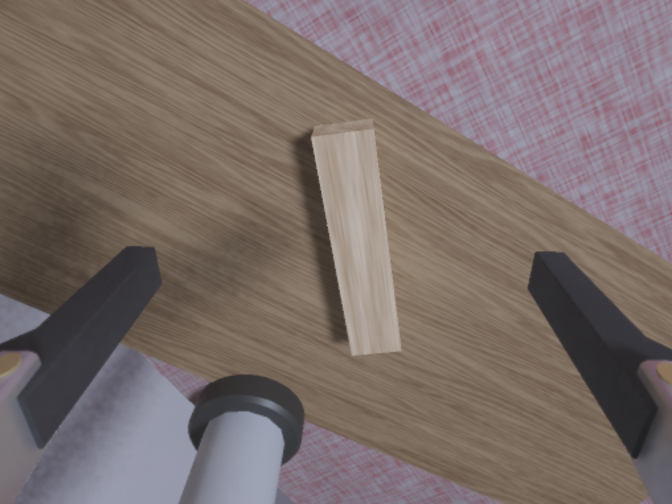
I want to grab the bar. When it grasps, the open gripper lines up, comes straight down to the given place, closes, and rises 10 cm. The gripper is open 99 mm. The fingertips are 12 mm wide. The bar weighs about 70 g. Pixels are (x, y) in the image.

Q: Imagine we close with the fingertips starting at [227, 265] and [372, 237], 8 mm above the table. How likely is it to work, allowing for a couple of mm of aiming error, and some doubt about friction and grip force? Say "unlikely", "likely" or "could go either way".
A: unlikely
